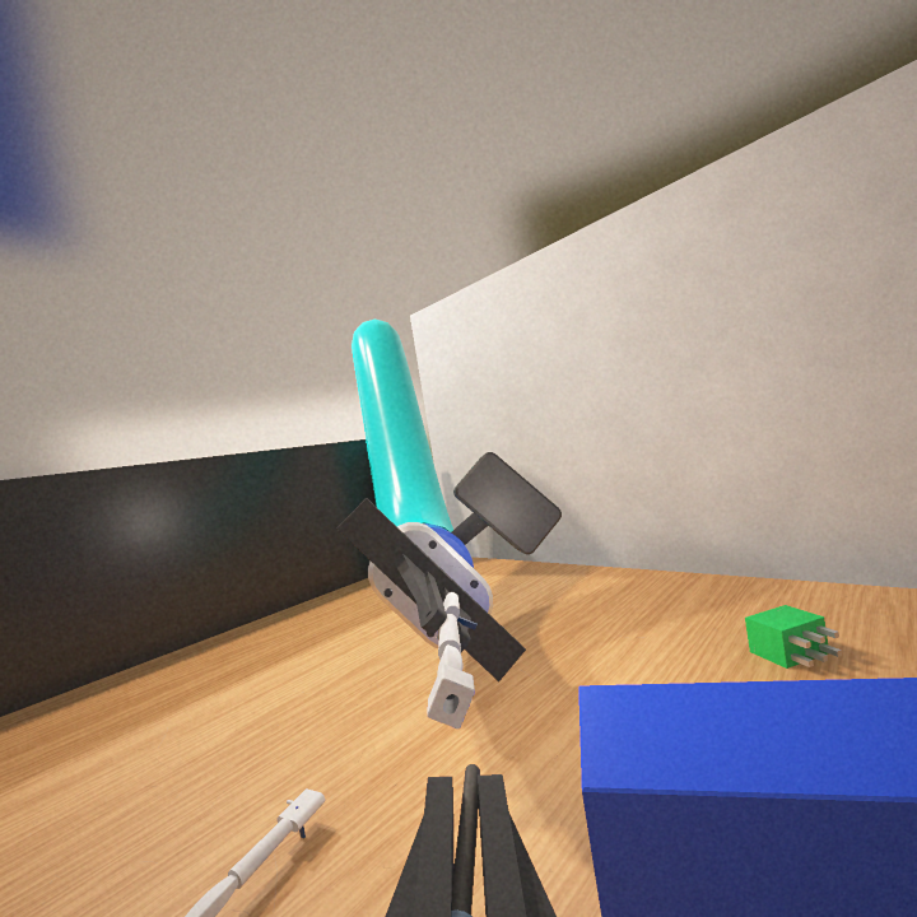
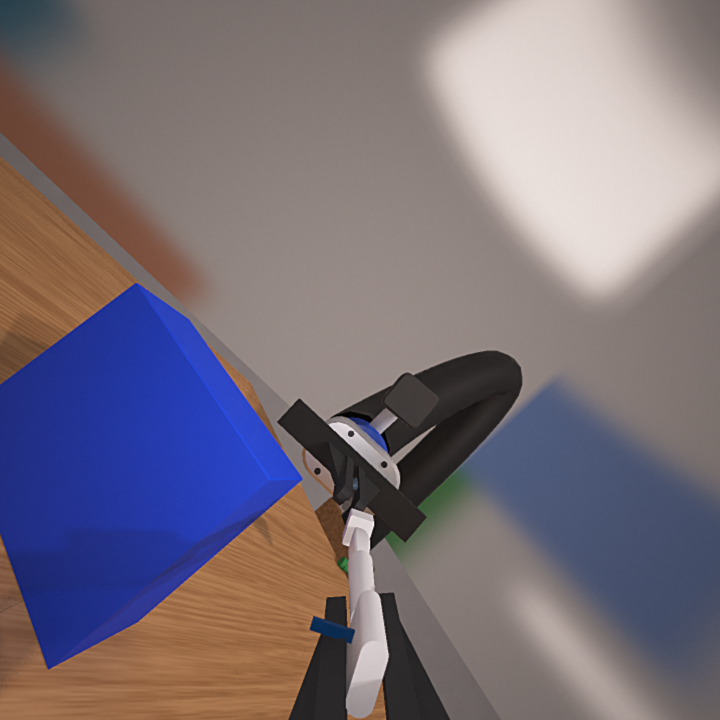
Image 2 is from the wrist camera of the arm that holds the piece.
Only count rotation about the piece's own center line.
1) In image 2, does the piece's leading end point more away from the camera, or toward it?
Away

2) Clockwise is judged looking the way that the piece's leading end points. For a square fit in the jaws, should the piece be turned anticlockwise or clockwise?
Anticlockwise
